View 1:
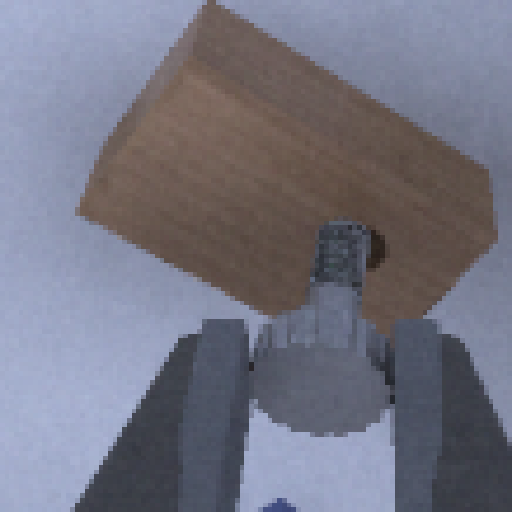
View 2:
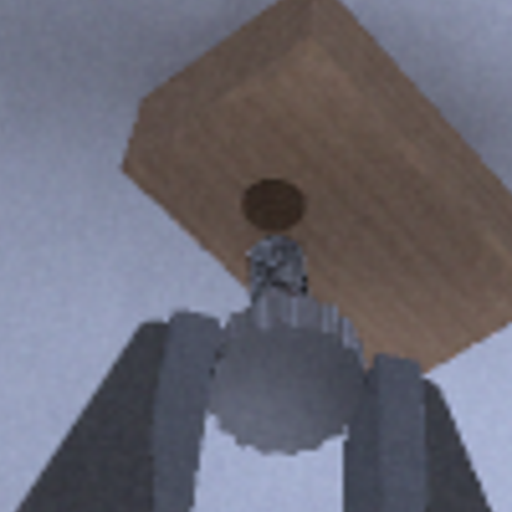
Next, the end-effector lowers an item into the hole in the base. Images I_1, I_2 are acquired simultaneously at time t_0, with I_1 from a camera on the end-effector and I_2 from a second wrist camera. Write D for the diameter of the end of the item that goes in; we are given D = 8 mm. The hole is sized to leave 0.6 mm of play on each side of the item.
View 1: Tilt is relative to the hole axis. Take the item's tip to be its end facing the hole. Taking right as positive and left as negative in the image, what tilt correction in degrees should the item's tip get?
-4°
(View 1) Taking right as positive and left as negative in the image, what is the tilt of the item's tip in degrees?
4°
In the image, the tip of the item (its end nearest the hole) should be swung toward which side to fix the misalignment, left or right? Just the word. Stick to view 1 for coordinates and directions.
left
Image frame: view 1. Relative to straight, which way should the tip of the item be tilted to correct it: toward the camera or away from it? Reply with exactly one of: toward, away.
away
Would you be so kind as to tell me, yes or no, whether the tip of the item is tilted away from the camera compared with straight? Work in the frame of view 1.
No
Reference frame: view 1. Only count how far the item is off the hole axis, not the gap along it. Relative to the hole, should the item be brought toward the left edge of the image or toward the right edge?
It should be brought toward the right edge.
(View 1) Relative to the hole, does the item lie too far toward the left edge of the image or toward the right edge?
It lies too far toward the left edge.
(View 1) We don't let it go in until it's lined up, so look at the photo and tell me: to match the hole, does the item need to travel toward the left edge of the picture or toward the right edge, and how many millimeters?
Toward the right edge, 2.3 mm
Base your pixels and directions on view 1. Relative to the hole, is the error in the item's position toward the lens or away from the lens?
Toward the lens
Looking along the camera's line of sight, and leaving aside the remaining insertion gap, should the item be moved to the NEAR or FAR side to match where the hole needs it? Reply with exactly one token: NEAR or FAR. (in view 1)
FAR
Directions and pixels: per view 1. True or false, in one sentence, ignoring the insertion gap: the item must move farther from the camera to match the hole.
True, it must move farther from the camera.
